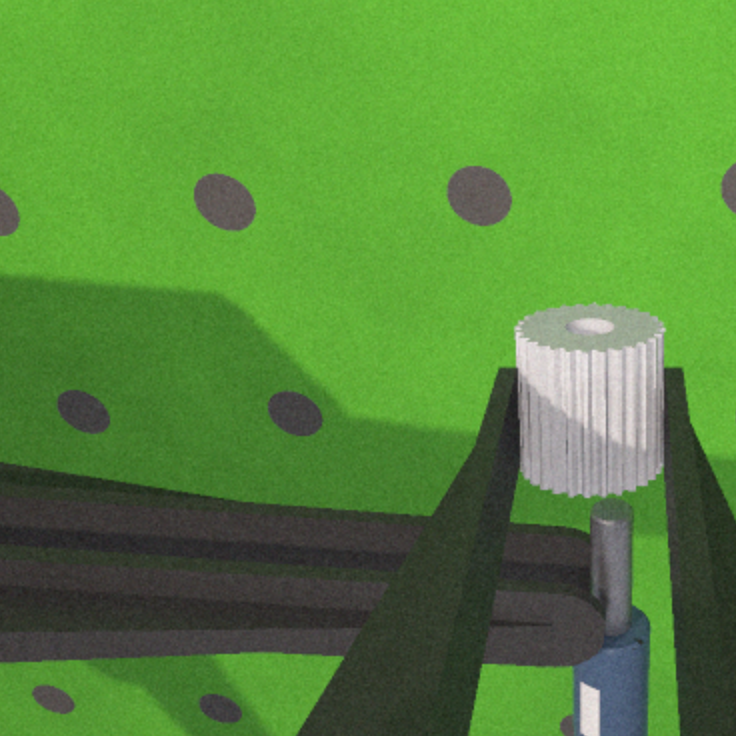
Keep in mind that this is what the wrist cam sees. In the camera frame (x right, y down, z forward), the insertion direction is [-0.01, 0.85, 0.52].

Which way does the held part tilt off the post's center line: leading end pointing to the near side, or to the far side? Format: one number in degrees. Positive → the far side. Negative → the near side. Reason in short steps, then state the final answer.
If it were straight, the held part would be seen about 55° from end-on
It's seen about 64° from end-on
Its back end leans 64 - 55 = 9° to the far side, so its leading end points to the near side
Answer: -9

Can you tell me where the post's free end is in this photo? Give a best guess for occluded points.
(611, 509)

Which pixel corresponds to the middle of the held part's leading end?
(591, 465)

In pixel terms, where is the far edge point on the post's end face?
(611, 497)

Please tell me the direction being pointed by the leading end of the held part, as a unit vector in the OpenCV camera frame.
[0.00, 0.93, 0.38]

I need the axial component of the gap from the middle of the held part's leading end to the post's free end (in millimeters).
8.1

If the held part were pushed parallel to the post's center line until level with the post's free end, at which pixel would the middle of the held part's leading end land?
(591, 509)

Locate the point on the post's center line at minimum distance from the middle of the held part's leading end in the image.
(612, 464)
